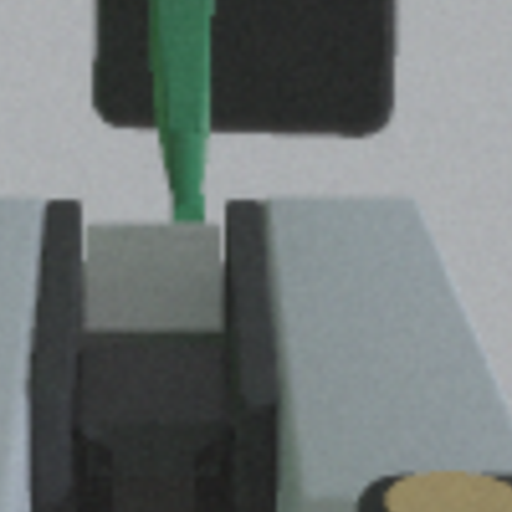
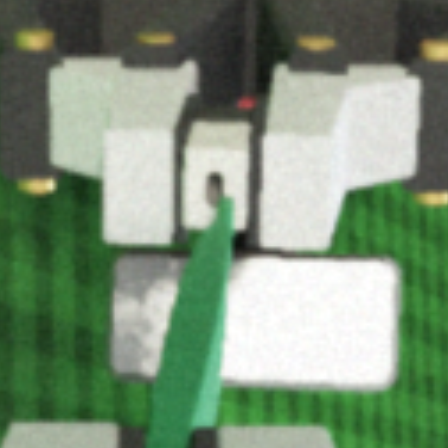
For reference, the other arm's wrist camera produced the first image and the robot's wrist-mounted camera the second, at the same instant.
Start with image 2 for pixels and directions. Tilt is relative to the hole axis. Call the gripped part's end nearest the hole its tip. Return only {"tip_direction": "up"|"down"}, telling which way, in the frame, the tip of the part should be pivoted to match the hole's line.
{"tip_direction": "up"}
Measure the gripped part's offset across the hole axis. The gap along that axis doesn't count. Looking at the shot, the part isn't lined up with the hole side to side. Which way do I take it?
Left
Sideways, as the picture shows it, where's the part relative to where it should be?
Too far right
